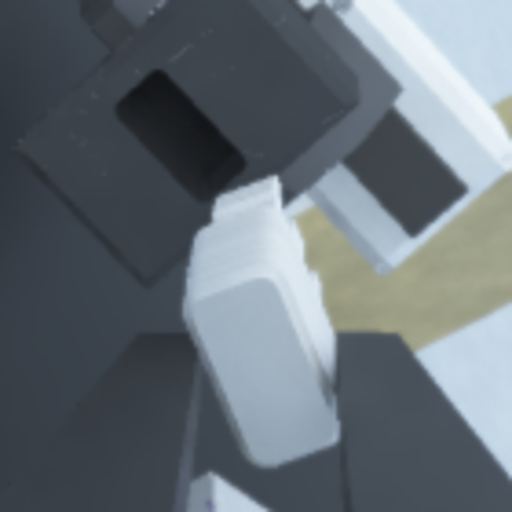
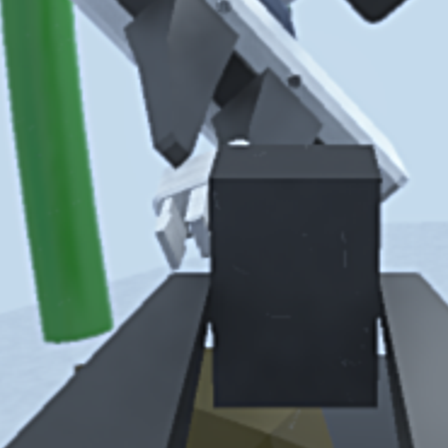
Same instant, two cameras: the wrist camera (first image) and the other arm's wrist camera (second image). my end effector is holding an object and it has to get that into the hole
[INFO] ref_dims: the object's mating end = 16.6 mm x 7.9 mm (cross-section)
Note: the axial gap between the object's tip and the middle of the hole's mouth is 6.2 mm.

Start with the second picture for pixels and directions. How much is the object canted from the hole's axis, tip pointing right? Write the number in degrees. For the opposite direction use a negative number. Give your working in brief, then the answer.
Tip at (202, 237)
10 mm back along its center line: (205, 219)
If it were straight, that would be at (207, 218)
The difference has a component of 2.4 px left
At about 5.39 px/mm, that's 2.4 / 5.39 = 0.4 mm
Its tail end leans asin(0.4 / 10) = 2° that way, so its tip points right
Final answer: 2
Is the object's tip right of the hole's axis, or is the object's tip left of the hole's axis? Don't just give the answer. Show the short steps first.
Tip at (202, 237), hole at (293, 252)
Gap along the axis ≈ 6.2 mm
Pushed straight in, it lands at (198, 250)
Its miss has a component of 94.5 px left
Scale that way ≈ 5.88 px/mm
Offset = 94.5 / 5.88 = 16.1 mm
Final answer: Left
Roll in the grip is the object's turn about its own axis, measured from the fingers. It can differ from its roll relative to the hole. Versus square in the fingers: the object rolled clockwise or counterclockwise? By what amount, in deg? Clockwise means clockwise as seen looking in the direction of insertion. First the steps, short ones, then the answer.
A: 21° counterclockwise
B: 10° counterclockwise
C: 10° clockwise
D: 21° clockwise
Across its tip, its midline runs from (163, 252) to (241, 222)
Square in the fingers, that would run from (171, 264) to (233, 209)
So it's rolled about 21° counterclockwise
Final answer: A
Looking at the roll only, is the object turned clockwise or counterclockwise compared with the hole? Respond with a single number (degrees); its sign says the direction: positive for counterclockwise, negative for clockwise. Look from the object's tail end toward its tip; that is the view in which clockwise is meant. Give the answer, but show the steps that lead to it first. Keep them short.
Across its tip, its midline runs from (163, 252) to (241, 222)
Matched to the hole, that would run from (159, 238) to (244, 236)
So it's rolled about 21° clockwise
Final answer: -21
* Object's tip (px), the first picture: (268, 240)
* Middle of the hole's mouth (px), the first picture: (180, 136)
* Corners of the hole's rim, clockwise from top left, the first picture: (109, 109), (158, 64), (251, 163), (201, 207)
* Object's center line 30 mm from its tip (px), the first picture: (265, 335)
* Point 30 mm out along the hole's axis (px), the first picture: (155, 198)
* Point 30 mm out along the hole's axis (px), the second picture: (295, 197)
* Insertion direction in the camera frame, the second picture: [0.00, 0.23, -0.97]
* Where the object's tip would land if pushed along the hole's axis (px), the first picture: (269, 226)
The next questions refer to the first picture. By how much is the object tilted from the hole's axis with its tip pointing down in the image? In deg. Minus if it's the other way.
-2
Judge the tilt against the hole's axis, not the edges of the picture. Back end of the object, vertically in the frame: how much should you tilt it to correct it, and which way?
2°, up
